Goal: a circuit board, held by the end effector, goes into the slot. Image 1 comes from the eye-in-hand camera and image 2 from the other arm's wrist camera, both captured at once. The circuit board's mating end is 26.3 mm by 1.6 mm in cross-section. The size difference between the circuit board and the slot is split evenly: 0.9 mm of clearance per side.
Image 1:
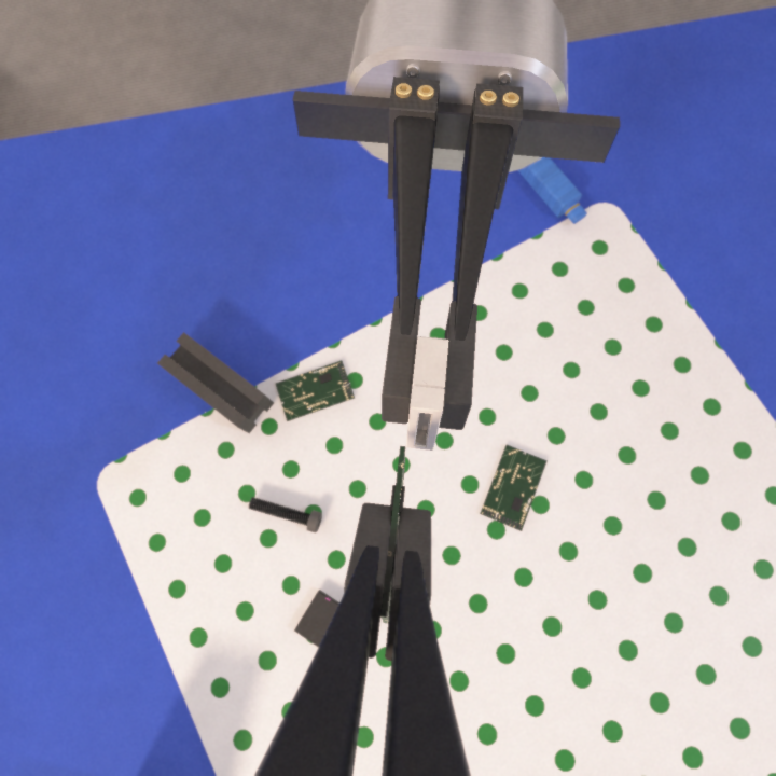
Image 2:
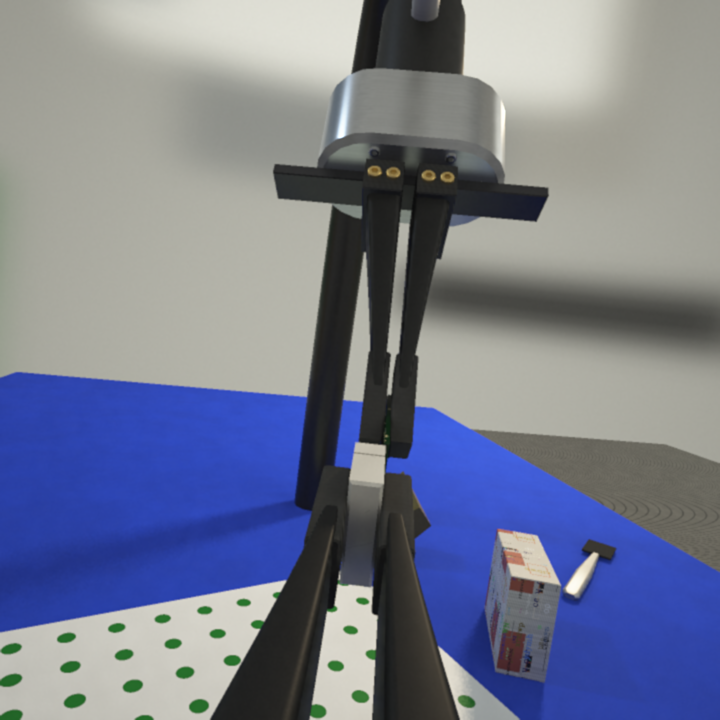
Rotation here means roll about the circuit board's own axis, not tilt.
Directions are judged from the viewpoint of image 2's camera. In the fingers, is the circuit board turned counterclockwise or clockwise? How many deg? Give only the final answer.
Clockwise, 2°
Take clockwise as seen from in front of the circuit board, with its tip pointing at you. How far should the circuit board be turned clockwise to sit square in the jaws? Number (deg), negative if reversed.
-2
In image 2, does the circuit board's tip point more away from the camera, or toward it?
Toward
